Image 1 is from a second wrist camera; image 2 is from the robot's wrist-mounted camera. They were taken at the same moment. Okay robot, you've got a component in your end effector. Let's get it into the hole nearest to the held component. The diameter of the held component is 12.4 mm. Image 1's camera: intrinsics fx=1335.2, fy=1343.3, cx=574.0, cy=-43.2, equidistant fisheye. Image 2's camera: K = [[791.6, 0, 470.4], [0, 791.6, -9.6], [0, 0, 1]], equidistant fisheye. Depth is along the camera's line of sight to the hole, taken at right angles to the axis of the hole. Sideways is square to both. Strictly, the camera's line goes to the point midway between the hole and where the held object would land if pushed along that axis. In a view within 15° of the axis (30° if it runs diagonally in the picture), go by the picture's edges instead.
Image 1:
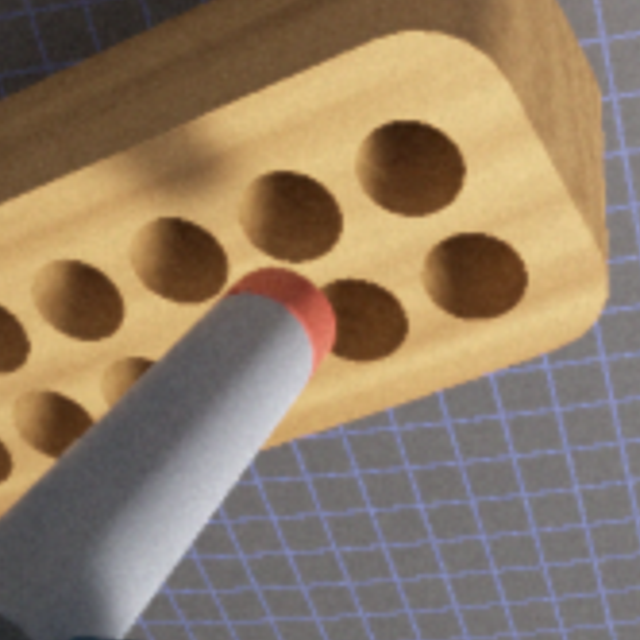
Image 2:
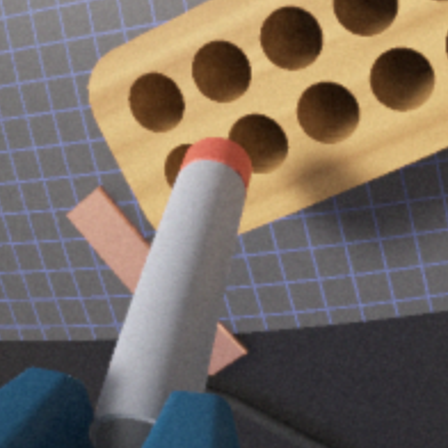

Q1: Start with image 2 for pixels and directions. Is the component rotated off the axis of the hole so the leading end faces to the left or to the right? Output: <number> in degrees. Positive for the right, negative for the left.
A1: -7
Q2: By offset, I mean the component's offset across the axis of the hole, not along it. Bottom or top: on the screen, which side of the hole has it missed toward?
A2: top
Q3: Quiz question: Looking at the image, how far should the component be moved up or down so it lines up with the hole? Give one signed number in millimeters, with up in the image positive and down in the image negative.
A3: -1.5 mm
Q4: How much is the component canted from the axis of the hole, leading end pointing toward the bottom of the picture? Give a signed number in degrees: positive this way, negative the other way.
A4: -13
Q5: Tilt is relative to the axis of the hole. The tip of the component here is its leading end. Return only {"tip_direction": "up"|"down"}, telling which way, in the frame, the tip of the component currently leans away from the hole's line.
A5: {"tip_direction": "up"}
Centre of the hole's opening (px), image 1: (289, 217)
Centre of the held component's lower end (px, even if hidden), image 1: (282, 317)
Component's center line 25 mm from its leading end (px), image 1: (196, 417)
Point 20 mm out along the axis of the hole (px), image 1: (255, 316)
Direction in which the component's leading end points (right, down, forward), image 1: [0.12, -0.12, 0.99]
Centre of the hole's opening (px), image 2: (257, 144)
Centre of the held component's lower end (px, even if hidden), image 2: (219, 163)
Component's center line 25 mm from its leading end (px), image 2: (194, 246)
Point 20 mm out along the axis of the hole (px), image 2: (229, 175)
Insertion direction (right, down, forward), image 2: [0.00, -0.10, 1.00]
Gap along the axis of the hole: 18.0 mm
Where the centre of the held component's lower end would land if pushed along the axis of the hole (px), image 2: (246, 136)
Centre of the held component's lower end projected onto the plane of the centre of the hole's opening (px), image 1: (310, 228)
